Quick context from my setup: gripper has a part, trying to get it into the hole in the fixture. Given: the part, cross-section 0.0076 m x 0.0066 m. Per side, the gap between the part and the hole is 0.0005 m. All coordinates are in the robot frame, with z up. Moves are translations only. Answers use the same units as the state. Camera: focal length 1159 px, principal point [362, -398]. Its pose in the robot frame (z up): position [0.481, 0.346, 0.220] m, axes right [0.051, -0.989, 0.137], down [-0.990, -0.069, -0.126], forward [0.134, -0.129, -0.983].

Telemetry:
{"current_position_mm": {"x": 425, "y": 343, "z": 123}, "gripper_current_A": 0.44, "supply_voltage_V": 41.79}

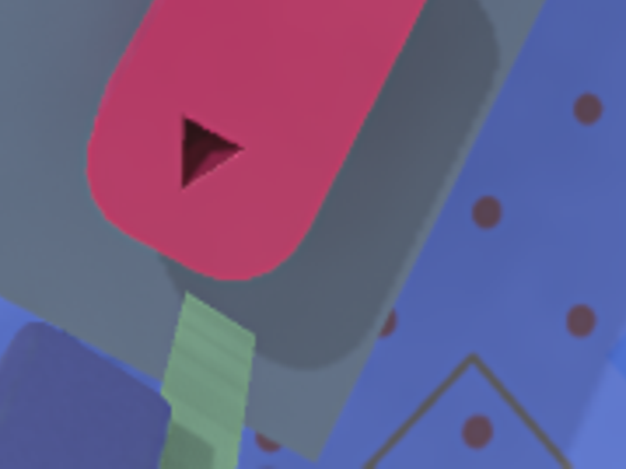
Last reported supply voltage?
41.79 V
